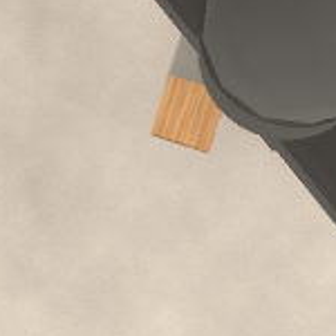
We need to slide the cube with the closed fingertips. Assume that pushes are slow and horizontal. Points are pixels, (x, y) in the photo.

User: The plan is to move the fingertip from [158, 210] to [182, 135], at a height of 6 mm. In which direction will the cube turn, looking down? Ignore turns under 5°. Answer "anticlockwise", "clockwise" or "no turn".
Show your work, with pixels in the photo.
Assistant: In the photo, it goes mostly up.
The center of mass is at [189, 114].
The push's line passes through the center of mass.
Pushing up, through the center of mass, slides it with almost no turn.
Answer: no turn
